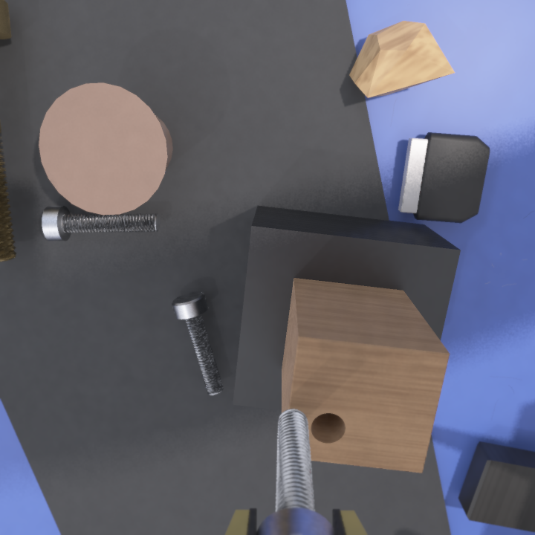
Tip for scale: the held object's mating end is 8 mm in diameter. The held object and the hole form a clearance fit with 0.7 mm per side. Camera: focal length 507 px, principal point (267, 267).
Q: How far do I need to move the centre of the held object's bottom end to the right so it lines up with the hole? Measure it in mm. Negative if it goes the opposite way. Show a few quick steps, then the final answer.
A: Leading end at (293, 421), hole at (328, 428)
Gap along the axis ≈ 4.0 mm
Pushed straight in, it lands at (292, 413)
Its miss has a component of 33.8 px to the left
Scale that way ≈ 3.67 px/mm
Offset = 33.8 / 3.67 = 9.2 mm
So: 9.2

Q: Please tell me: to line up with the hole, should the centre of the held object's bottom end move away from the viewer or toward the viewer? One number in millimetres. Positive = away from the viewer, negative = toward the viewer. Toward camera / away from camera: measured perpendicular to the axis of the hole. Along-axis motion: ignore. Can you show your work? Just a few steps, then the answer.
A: Leading end at (293, 421), hole at (328, 428)
Gap along the axis ≈ 4.0 mm
Pushed straight in, it lands at (292, 413)
Its miss has a component of 18.1 px toward the viewer
Scale that way ≈ 3.22 px/mm
Offset = 18.1 / 3.22 = 5.6 mm
So: 5.6
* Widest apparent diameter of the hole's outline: 34 px
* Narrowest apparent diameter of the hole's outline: 30 px
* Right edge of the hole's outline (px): (345, 427)
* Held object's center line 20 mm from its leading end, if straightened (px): (294, 471)
